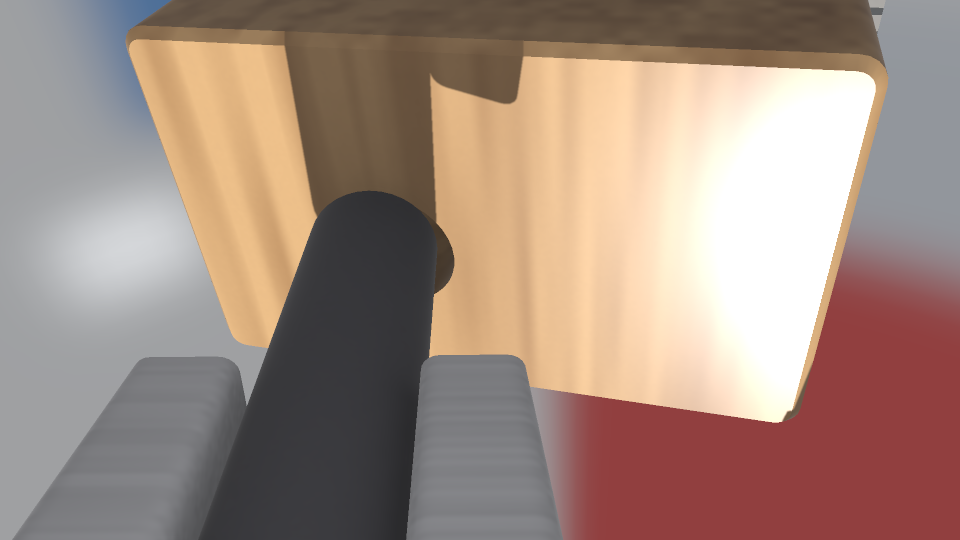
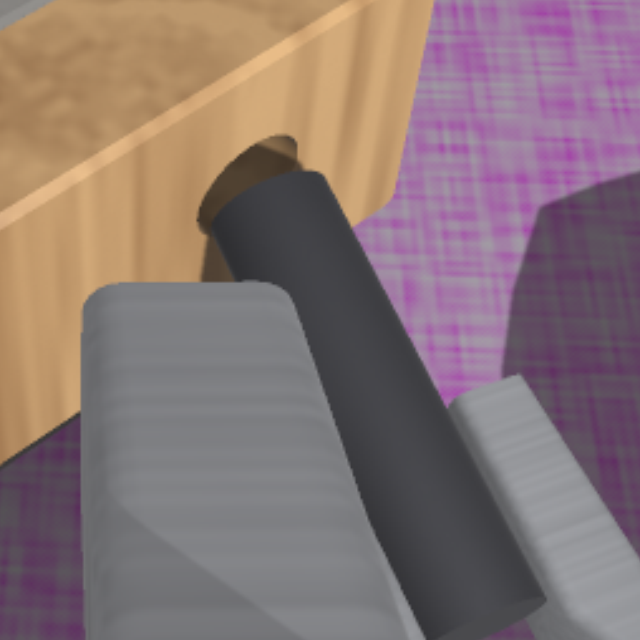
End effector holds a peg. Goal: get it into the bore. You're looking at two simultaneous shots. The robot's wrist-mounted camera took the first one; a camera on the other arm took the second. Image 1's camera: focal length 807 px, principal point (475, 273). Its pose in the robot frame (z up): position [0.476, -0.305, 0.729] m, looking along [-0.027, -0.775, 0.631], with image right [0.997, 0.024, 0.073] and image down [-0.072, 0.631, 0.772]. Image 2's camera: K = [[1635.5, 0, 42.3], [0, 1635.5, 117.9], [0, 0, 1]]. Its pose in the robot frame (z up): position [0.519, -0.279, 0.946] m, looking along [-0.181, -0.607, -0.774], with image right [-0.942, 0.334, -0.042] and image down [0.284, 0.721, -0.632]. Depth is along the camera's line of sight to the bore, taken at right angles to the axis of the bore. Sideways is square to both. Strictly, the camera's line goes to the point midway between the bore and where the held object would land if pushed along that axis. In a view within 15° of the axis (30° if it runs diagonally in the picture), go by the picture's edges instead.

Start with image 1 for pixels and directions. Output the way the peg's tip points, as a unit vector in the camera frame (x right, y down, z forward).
[0.00, -0.51, 0.86]

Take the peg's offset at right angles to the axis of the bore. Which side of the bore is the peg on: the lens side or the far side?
the lens side

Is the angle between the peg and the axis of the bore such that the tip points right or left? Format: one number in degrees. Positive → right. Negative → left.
-9

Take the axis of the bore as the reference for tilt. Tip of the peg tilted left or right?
Left

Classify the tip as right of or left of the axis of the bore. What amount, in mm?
left, 2.1 mm

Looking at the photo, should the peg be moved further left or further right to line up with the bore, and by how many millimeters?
Further right, 2.1 mm

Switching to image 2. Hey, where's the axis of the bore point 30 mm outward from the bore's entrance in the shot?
(427, 359)

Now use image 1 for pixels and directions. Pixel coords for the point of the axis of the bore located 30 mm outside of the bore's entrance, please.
(287, 441)

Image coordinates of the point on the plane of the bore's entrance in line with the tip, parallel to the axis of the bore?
(381, 235)

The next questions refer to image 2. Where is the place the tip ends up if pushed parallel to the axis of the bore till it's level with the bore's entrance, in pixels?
(254, 192)

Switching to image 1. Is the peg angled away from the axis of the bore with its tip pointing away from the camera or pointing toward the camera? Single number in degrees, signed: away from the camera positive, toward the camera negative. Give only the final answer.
15

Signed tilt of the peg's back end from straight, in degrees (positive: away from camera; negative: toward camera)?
-15°

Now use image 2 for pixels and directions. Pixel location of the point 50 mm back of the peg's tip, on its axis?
(466, 602)

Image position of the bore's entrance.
(248, 186)

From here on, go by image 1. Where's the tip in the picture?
(373, 248)

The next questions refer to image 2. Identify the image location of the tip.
(269, 206)

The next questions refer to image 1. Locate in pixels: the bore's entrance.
(392, 250)
